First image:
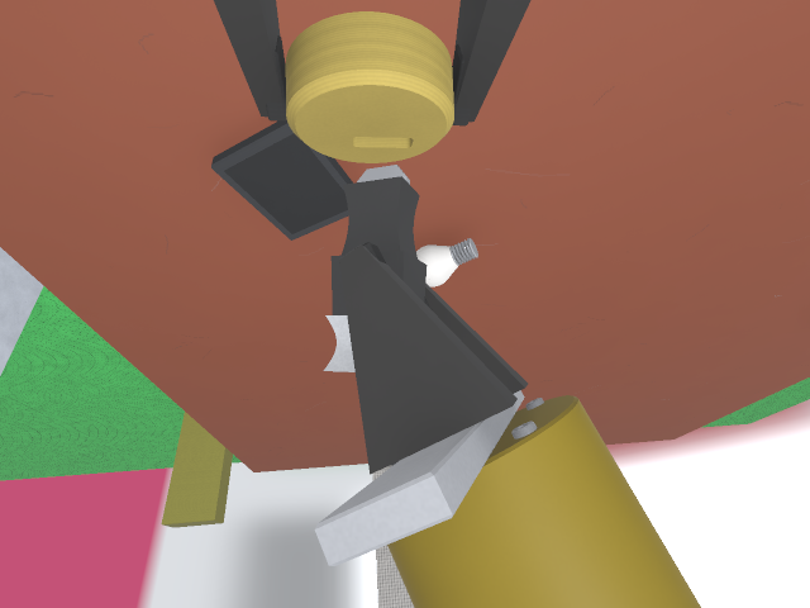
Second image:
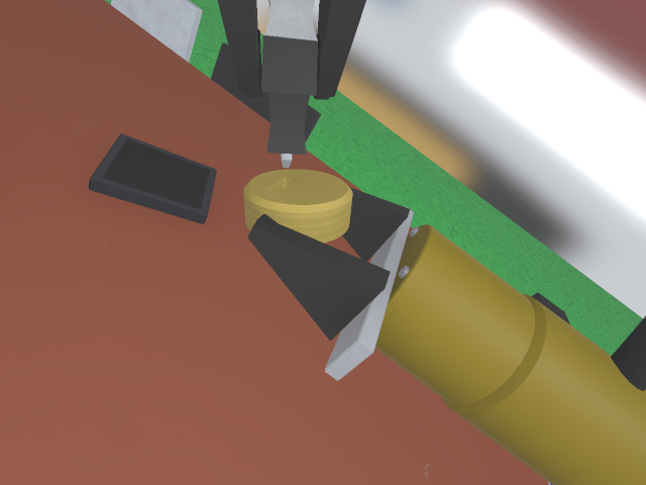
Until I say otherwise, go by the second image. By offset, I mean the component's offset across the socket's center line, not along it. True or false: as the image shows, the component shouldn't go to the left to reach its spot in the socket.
False
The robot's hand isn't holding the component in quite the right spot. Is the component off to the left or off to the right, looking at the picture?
It's off to the right.
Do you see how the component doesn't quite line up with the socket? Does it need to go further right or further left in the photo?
It needs to go further left.
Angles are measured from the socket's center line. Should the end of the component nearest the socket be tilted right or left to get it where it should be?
right
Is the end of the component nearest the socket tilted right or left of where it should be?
left
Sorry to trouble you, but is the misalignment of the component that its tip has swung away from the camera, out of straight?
No
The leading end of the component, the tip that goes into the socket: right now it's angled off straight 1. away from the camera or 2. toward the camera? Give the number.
2
